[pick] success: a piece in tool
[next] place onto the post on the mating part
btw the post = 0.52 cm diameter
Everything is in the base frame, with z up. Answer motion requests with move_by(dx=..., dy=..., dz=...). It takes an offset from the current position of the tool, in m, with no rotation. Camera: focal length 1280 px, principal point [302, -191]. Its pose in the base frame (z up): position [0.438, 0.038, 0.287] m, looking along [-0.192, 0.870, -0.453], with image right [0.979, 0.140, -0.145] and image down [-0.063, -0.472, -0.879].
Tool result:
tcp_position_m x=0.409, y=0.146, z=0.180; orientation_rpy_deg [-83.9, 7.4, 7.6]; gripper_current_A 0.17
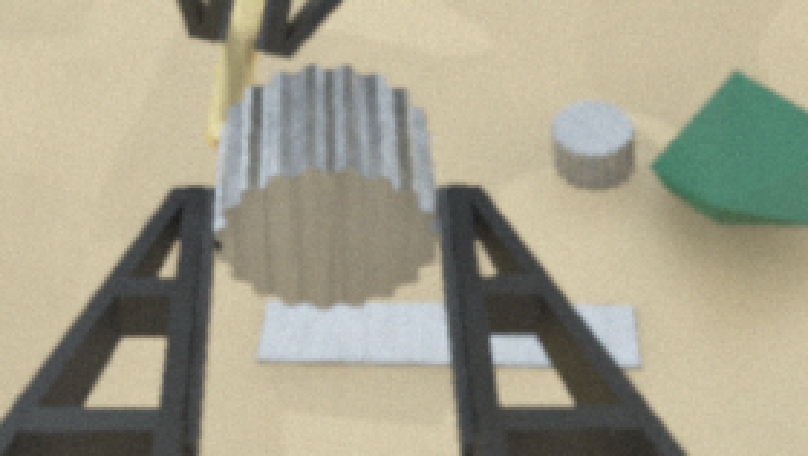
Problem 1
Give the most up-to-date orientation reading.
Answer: [-83.9, 7.4, 7.6]
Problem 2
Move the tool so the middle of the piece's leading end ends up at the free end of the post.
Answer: move_by(dx=-0.013, dy=0.000, dz=-0.001)
